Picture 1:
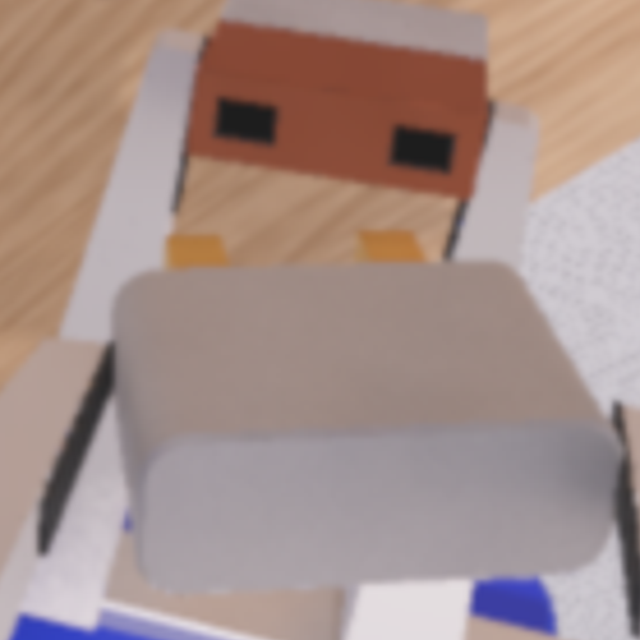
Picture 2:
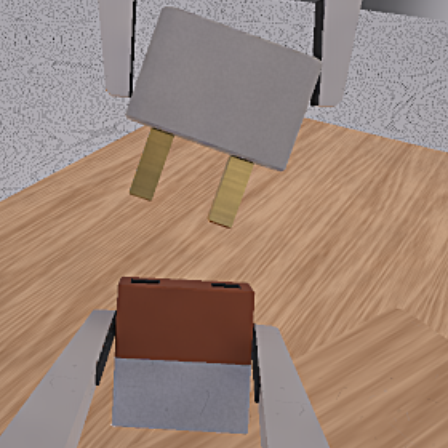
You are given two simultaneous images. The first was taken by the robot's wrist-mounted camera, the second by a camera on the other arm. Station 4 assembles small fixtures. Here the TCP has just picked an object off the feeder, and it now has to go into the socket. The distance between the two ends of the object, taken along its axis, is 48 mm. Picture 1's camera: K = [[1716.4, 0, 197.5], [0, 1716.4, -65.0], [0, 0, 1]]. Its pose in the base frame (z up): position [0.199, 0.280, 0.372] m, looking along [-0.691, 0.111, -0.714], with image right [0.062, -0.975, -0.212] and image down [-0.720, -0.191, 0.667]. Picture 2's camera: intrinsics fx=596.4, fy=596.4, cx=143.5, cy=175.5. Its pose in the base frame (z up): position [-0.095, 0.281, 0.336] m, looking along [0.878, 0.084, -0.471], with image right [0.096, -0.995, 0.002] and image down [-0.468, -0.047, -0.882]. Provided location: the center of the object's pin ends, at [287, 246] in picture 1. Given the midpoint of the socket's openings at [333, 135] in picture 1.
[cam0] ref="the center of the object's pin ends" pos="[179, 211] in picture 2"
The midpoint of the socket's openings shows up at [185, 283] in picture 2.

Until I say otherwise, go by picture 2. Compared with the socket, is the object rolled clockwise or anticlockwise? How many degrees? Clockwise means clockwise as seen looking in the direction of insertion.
anticlockwise, 3 degrees

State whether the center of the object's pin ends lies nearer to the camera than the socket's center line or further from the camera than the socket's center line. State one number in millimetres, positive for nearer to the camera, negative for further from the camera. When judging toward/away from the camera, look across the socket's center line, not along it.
+5.8

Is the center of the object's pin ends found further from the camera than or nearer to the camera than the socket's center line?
nearer

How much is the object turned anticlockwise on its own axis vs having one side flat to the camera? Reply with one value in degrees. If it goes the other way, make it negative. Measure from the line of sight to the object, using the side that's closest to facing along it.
+7

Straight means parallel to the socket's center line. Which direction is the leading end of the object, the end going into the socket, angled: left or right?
left

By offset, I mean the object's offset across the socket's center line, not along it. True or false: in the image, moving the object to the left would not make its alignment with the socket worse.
False

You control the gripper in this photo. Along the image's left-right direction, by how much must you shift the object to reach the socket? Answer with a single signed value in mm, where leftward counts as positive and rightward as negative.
-2.6 mm
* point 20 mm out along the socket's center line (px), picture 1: [318, 203]
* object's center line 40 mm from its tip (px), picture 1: [363, 457]
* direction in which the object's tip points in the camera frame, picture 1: [-0.13, -0.31, 0.94]
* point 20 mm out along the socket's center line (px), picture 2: [188, 210]
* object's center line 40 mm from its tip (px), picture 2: [230, 66]
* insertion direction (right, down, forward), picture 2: [-0.04, 1.00, 0.02]
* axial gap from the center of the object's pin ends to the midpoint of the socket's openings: 20.2 mm
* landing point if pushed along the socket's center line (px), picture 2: [175, 287]
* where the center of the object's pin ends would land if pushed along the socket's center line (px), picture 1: [305, 174]

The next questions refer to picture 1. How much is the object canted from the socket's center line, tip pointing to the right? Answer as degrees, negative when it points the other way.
-17
